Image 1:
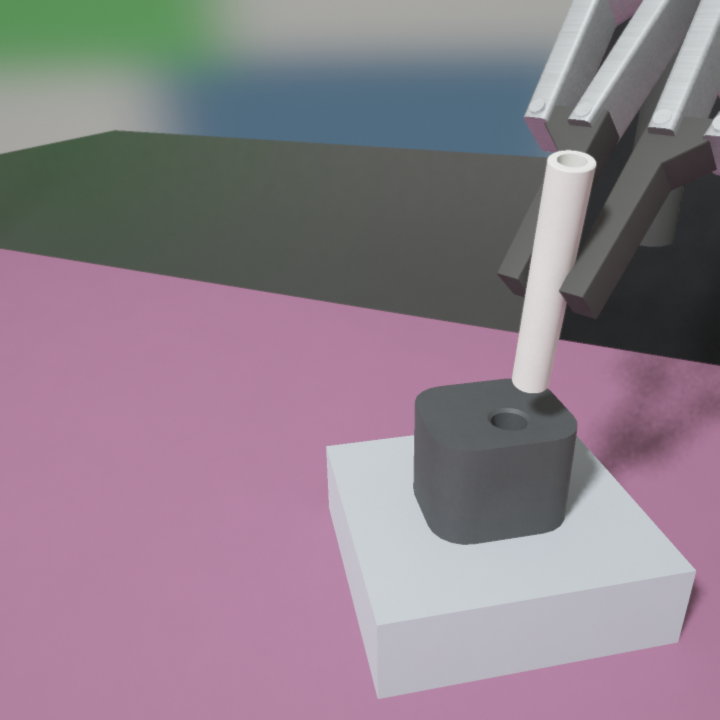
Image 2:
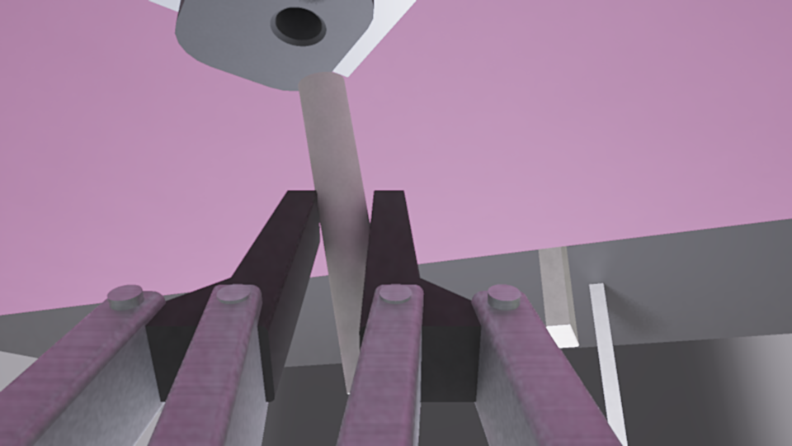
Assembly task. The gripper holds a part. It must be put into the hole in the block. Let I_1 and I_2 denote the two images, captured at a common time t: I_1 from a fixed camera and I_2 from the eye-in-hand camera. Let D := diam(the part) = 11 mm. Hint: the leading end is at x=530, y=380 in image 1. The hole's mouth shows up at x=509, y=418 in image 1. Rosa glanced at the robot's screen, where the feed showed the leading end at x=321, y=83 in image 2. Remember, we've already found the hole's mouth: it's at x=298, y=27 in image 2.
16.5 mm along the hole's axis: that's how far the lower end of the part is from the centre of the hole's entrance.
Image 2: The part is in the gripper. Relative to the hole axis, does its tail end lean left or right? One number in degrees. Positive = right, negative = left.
12
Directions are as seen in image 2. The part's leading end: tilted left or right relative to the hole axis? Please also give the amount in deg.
12° left
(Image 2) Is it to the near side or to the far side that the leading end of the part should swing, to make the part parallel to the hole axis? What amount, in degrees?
9° to the far side
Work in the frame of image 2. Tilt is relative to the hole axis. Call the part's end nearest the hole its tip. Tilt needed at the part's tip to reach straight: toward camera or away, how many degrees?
Away, 9°
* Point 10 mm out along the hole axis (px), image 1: x=511, y=391
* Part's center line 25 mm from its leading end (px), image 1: x=542, y=314
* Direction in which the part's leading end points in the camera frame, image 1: [0.02, 0.75, 0.66]
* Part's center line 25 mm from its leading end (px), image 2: x=338, y=183
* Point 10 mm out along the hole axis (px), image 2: x=295, y=60
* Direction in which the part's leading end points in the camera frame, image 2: [-0.18, -0.96, 0.21]
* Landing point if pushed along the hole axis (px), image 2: x=324, y=28
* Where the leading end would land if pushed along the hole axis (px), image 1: x=525, y=427
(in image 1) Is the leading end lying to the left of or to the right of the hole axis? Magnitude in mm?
5.3 mm right
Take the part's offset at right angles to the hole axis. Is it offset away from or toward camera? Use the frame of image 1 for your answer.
Toward
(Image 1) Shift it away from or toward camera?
Away
